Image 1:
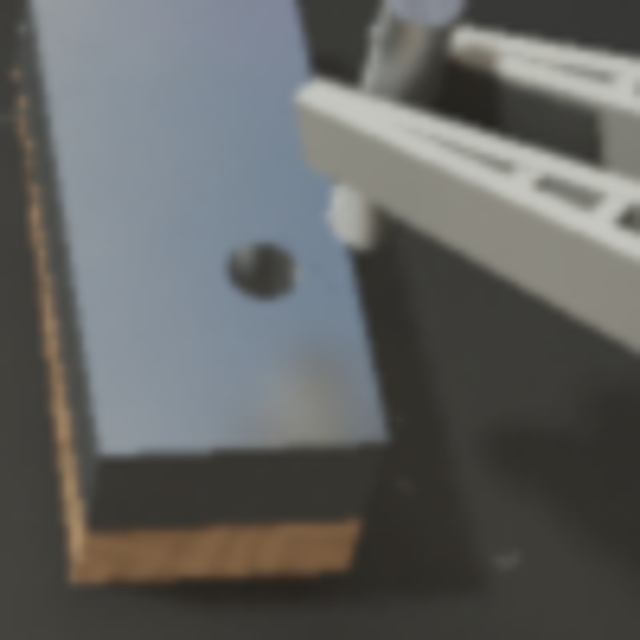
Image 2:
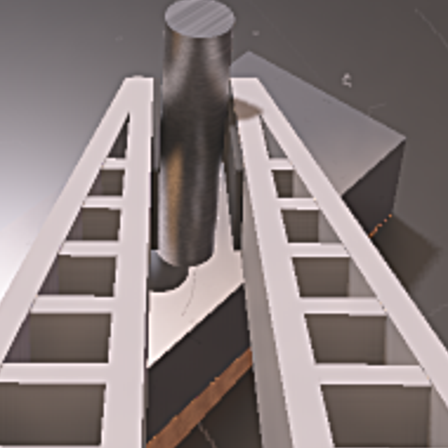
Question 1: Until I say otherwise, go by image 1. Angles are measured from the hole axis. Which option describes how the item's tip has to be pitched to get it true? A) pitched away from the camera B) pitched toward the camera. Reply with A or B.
A

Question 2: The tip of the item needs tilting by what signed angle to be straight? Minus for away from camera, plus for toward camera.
-2°

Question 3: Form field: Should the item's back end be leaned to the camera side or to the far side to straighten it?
The back end should be leaned 2° to the camera side.

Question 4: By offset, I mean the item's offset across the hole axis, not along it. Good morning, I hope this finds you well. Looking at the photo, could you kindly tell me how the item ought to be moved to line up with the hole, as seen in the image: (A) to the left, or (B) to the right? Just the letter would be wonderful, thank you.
A

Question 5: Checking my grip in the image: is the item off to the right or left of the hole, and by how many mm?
Right, 9 mm

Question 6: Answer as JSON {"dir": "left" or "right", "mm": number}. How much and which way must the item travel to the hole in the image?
{"dir": "left", "mm": 9}

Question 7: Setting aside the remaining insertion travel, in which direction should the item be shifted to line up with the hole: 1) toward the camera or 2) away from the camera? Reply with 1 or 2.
2
